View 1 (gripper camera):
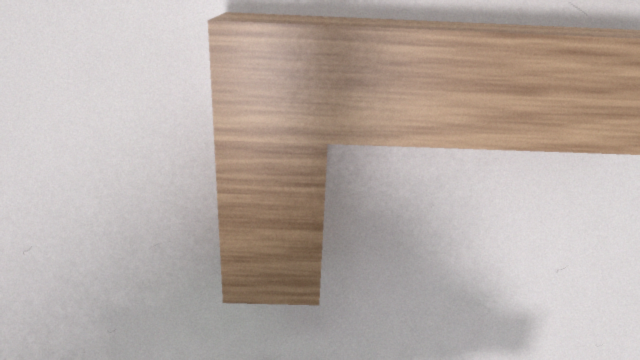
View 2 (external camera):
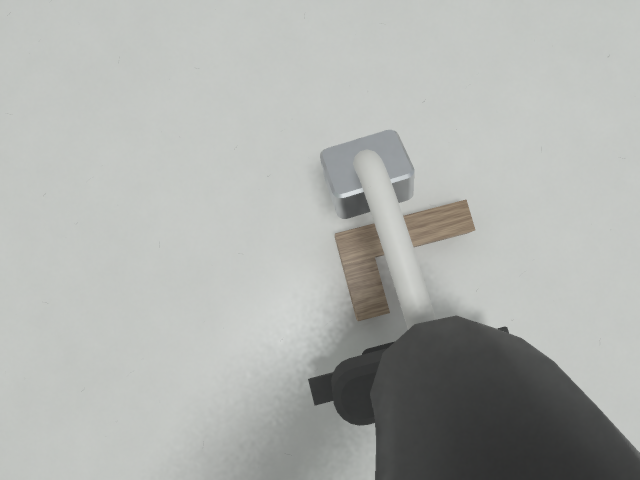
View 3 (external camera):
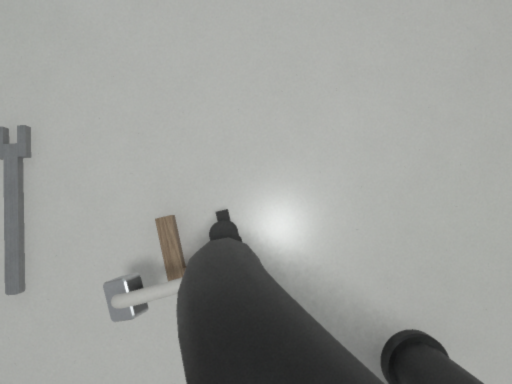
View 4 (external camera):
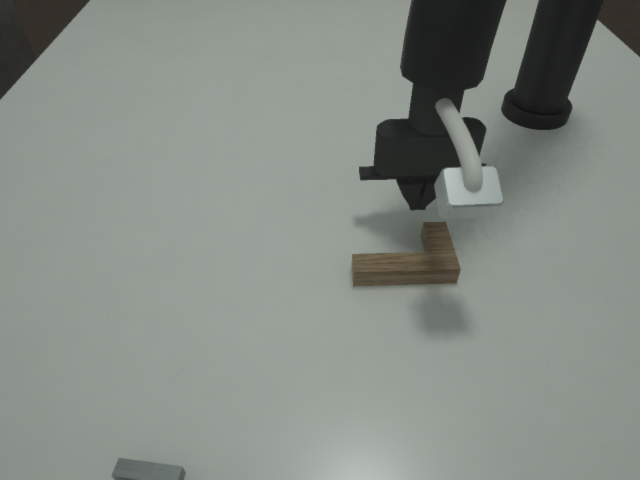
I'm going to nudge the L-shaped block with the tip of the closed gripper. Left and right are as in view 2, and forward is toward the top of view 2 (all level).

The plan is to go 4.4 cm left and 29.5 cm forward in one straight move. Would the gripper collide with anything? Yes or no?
Yes
